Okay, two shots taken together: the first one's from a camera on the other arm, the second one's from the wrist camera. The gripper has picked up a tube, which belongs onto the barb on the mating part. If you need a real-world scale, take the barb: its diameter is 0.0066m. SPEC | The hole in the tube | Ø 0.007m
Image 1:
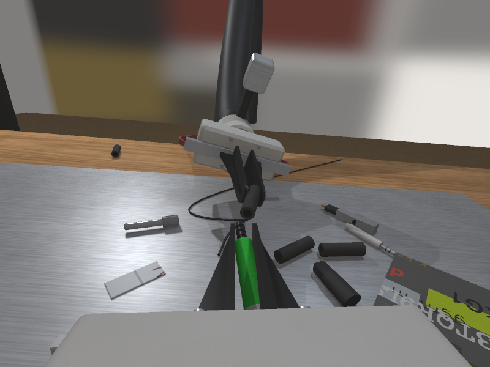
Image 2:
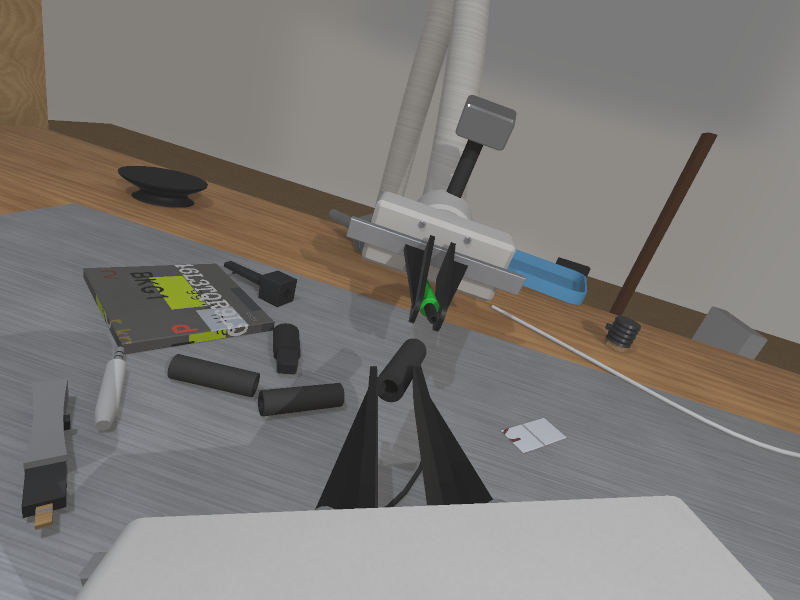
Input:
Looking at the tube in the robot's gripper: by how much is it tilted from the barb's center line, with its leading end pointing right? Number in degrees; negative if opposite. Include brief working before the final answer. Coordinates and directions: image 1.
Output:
Leading end at [247, 213]
30 mm back along its center line: [252, 195]
If it were straight, that would be at [242, 192]
The difference has a component of 9.9 px right
At about 1.11 px/mm, that's 9.9 / 1.11 = 8.9 mm
Its tail end leans asin(8.9 / 30) = 17° that way, so its leading end points left
Answer: -17

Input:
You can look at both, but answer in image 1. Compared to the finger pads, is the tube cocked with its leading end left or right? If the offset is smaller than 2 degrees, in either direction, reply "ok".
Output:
Left

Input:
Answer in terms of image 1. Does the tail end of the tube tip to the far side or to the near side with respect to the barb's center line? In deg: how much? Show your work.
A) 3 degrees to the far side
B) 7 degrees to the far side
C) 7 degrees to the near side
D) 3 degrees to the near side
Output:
Leading end at [247, 213]
30 mm back along its center line: [252, 195]
If it were straight, that would be at [242, 192]
The difference has a component of 3.6 px to the far side
At about 0.92 px/mm, that's 3.6 / 0.92 = 3.9 mm
Its tail end leans asin(3.9 / 30) = 7° that way, so its leading end points to the near side
Answer: B

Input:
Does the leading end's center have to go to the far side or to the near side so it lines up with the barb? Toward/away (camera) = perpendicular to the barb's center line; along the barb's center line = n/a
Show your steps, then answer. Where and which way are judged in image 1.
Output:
Image 1: leading end at [247, 213], barb at [239, 223]
Image 2: leading end at [414, 350], barb at [433, 319]
Let g be the gap along the axis, d the offset away from image 1's camera, and s the offset to the right in image 1
s ≈ 7.4 mm
In image 1 it looks 6.8 mm out along the axis: 0.65 g - 0.76 d + 0.02 s = 6.8
In image 2 it looks 10.3 mm out along the axis: 0.36 g + 0.61 d - 0.71 s = 10.3
Solving: g = 23.7 mm, d = 11.5 mm
Answer: Near side

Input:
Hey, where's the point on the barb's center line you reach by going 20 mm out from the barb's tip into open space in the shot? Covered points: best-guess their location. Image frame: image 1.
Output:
[236, 206]

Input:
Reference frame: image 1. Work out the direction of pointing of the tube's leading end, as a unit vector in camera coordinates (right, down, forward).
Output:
[-0.18, 0.44, -0.88]

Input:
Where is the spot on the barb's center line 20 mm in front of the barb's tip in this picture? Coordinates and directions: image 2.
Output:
[439, 333]

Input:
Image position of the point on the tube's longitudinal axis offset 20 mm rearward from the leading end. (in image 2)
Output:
[402, 367]

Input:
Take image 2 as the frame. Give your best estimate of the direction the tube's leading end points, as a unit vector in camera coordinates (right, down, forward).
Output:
[0.28, -0.25, 0.93]

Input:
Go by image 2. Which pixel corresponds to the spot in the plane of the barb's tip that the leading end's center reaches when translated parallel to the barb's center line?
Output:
[410, 331]

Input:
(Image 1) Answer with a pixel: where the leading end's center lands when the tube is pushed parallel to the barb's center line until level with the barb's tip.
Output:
[252, 233]
